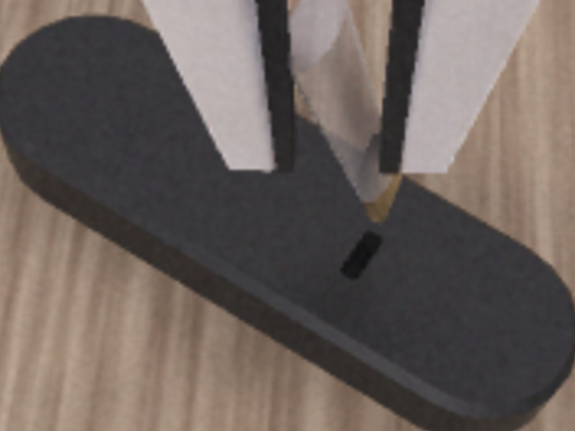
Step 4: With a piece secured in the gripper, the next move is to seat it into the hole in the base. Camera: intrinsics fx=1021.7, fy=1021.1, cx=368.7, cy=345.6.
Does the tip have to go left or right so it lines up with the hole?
left

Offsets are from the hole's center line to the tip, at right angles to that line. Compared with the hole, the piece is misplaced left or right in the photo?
Right

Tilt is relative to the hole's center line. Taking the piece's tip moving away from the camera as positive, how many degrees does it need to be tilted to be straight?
-6°

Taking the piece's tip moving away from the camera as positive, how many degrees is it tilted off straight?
6°

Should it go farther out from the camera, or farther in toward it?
Farther in toward the camera, 1.1 mm.

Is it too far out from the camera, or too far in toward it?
Too far out from the camera, 1.1 mm.

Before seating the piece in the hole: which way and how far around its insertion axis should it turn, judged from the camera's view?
clockwise 10°

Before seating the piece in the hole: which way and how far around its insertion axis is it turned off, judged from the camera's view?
counterclockwise 10°

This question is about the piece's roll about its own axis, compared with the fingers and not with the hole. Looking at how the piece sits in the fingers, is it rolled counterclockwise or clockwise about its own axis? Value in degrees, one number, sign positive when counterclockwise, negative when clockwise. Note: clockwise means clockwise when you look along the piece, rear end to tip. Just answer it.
-20

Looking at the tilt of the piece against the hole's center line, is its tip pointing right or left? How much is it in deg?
right, 20°

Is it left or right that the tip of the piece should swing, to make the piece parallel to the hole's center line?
left
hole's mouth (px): [362, 254]
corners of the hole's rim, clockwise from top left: [368, 228], [385, 238], [355, 281], [338, 271]
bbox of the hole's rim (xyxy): [338, 228, 385, 281]
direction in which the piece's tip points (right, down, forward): [0.23, 0.37, 0.90]
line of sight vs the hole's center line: 29°
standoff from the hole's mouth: 0.0114 m
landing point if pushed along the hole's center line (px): [372, 248]
